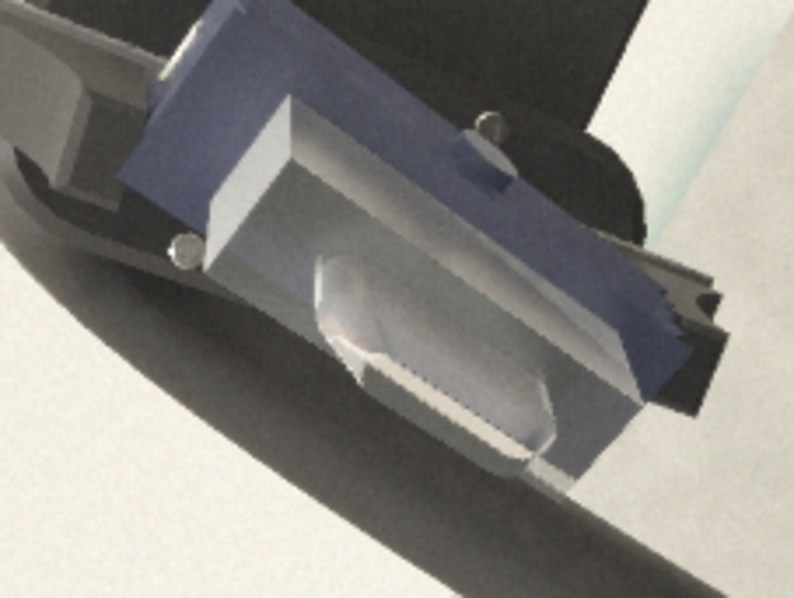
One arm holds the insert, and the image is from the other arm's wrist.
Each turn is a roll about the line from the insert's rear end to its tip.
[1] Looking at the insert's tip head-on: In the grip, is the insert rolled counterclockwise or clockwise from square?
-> clockwise
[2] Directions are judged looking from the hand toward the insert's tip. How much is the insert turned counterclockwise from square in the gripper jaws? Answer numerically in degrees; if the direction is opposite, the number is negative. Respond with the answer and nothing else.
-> +15.4
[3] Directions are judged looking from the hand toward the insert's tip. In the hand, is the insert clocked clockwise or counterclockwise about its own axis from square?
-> counterclockwise
